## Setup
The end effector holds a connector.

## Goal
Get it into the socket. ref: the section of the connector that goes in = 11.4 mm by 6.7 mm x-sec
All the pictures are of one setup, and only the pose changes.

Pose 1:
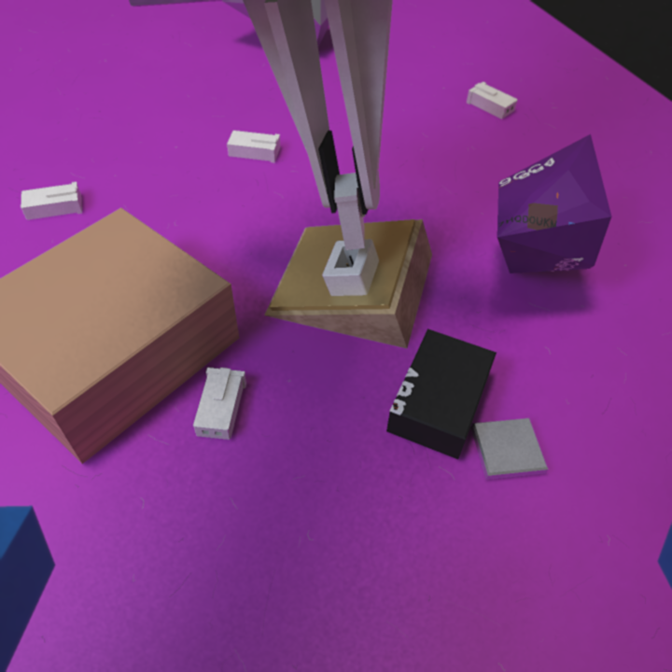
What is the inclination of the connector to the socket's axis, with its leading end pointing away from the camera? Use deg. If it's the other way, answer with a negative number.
3
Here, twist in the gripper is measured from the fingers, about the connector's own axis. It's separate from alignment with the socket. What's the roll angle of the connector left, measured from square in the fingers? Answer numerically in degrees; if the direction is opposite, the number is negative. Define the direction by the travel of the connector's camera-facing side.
-14
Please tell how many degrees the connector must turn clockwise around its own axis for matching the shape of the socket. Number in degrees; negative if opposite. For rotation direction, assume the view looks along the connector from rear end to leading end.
14
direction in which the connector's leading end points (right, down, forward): [0.16, 0.66, 0.73]

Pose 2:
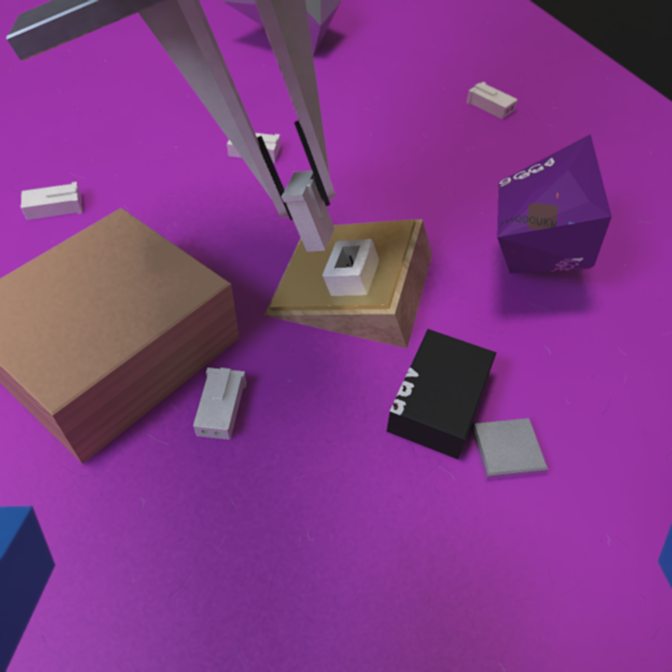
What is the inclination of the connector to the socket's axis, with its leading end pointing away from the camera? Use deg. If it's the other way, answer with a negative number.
0
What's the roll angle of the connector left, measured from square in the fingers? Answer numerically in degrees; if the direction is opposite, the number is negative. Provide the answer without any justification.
29
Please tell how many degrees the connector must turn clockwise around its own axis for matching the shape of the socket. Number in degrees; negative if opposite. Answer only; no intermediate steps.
0
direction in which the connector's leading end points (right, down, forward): [0.29, 0.66, 0.69]

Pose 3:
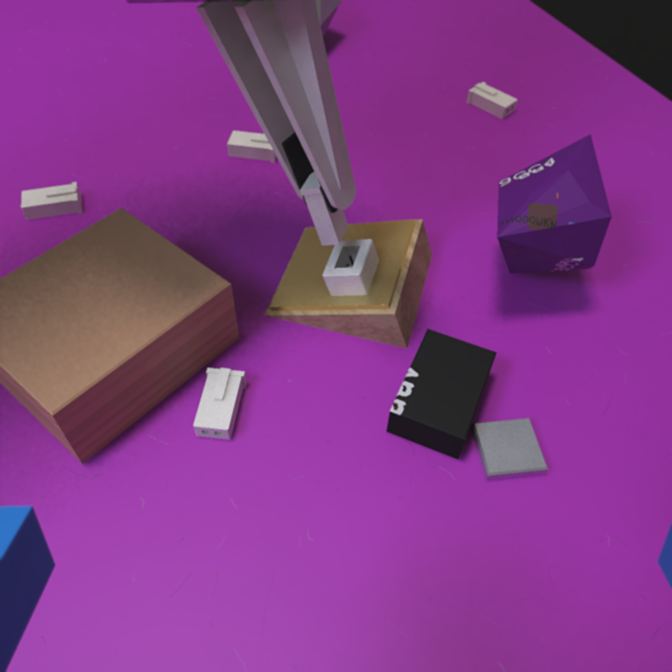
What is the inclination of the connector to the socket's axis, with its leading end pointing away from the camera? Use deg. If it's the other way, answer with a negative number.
-6
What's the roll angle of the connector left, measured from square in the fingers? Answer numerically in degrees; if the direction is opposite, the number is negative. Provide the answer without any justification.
-25
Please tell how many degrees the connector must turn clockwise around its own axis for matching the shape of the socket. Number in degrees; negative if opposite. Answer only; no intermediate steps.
0
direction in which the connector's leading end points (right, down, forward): [0.29, 0.73, 0.61]

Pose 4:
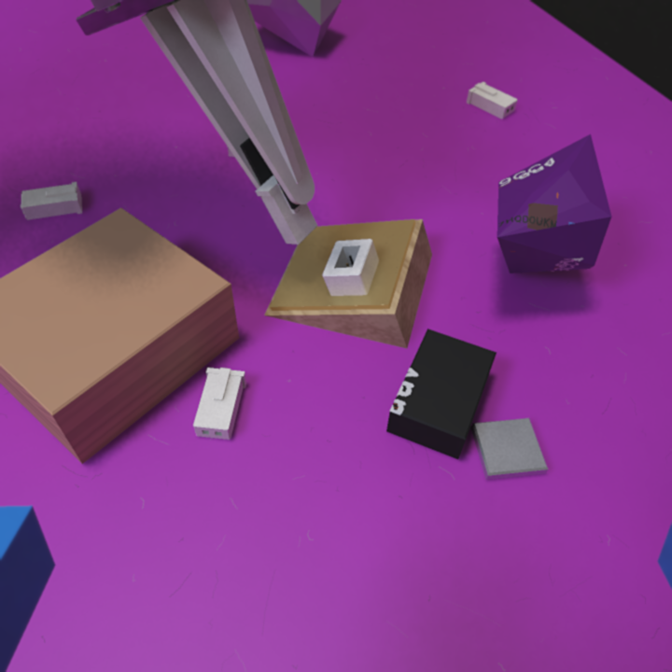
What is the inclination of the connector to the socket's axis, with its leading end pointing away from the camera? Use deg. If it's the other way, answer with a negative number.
-8
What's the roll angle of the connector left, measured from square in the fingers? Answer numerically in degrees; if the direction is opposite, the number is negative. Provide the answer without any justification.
0
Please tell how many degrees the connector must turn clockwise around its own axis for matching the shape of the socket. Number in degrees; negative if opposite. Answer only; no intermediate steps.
-21
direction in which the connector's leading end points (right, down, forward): [0.39, 0.71, 0.58]

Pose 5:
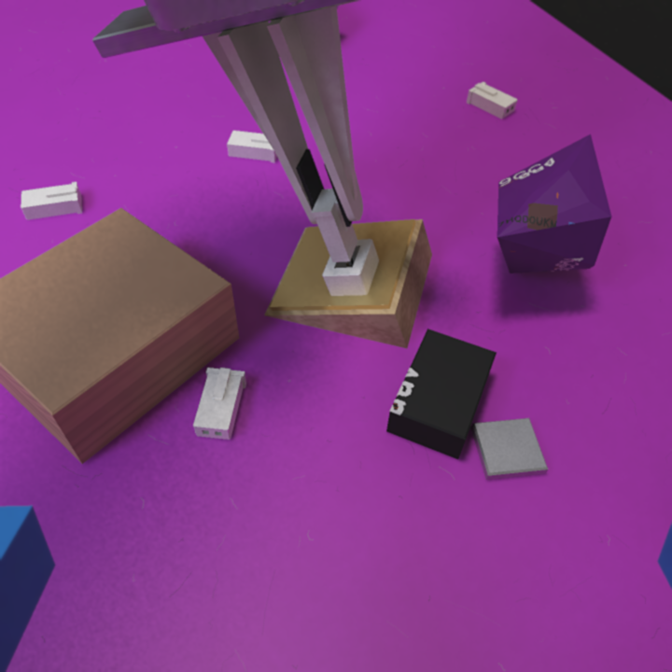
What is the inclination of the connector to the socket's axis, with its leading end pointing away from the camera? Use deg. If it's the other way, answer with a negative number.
0
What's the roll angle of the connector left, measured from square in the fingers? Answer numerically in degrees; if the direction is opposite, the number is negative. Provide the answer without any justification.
0
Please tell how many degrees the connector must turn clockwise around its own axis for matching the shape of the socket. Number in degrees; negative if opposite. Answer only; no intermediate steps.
0
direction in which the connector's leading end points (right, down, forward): [0.29, 0.66, 0.69]

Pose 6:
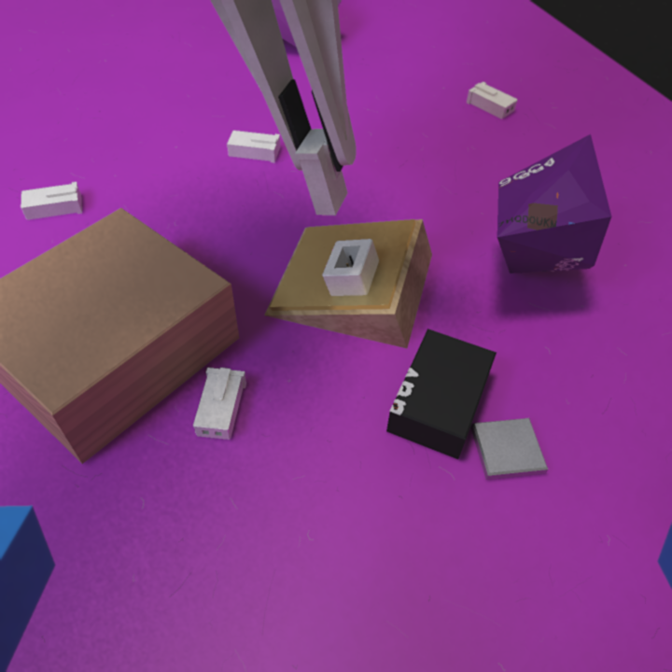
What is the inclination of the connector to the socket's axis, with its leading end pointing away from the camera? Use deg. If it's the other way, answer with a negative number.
2
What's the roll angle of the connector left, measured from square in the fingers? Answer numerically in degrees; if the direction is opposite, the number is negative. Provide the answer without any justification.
5
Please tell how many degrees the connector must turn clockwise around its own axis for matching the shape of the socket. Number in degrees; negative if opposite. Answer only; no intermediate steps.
-5
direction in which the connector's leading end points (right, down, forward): [0.23, 0.66, 0.72]

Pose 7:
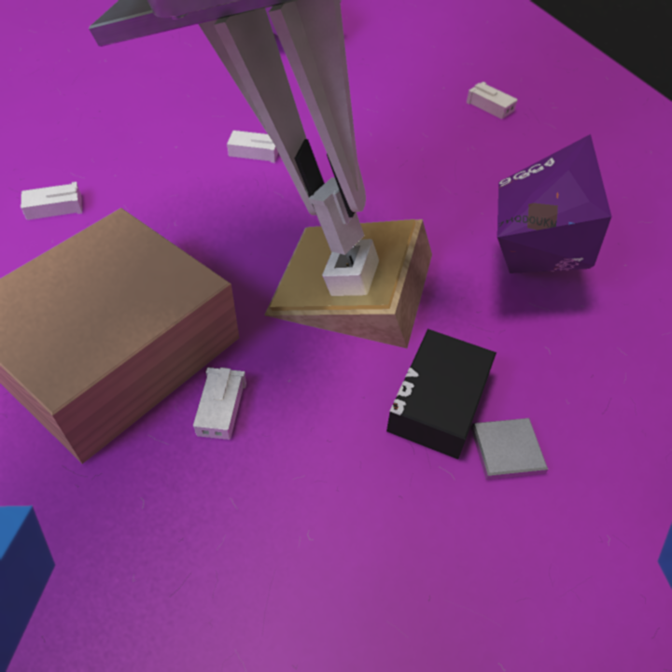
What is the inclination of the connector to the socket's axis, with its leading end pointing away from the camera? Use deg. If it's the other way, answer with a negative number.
-3
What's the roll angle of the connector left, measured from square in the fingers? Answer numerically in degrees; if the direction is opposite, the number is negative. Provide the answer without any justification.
23
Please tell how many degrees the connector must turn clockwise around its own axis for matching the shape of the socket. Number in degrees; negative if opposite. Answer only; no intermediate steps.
-23
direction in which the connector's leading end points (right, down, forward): [0.31, 0.70, 0.64]

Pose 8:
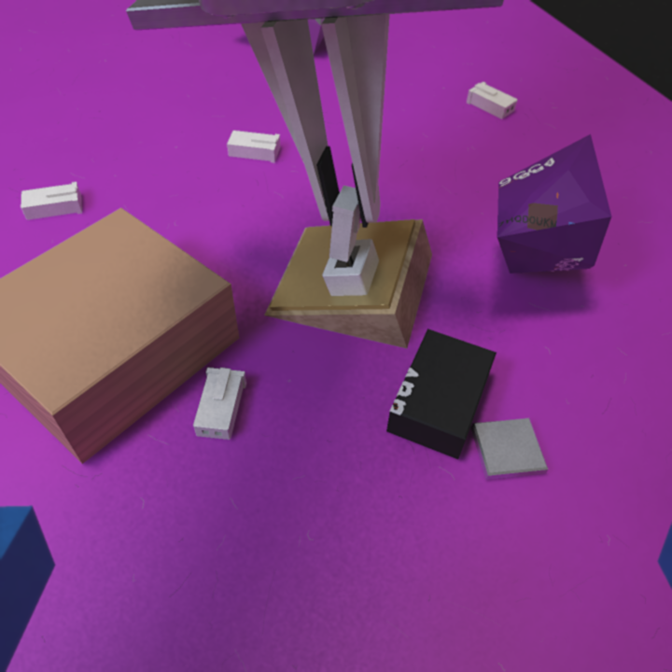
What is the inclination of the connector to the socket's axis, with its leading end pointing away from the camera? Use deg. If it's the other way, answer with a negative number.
7
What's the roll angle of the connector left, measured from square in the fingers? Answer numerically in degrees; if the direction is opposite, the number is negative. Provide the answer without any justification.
0
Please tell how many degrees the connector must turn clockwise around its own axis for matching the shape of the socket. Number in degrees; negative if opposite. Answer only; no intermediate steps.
-1
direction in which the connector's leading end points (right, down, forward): [-0.08, 0.67, 0.74]
